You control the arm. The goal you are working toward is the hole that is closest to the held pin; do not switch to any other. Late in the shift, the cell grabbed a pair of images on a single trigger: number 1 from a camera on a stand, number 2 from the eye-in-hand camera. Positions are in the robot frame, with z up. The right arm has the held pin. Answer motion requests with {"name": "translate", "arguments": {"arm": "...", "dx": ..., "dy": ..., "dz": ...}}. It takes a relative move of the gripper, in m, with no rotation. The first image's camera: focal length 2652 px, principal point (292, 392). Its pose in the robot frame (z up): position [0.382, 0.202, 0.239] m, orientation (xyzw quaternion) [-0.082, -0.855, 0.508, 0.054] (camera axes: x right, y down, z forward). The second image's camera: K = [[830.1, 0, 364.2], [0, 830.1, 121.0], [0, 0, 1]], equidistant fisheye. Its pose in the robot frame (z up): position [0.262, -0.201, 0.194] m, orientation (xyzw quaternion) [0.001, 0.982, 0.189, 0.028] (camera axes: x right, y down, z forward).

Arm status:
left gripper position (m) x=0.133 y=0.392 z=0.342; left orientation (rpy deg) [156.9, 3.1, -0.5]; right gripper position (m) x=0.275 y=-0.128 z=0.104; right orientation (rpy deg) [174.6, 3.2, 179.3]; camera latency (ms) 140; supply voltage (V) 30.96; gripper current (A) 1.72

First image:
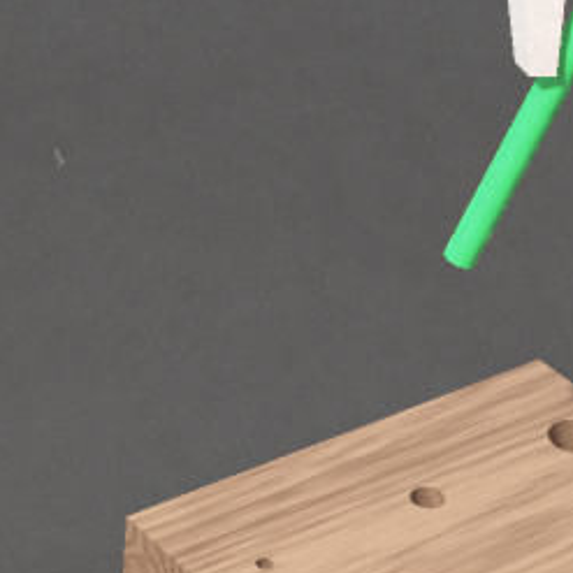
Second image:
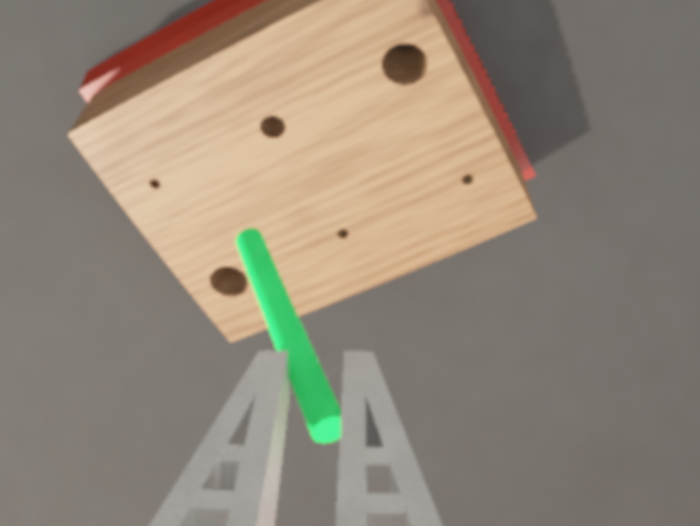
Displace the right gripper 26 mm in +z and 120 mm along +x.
{"name": "translate", "arguments": {"arm": "right", "dx": 0.120, "dy": 0.000, "dz": 0.026}}
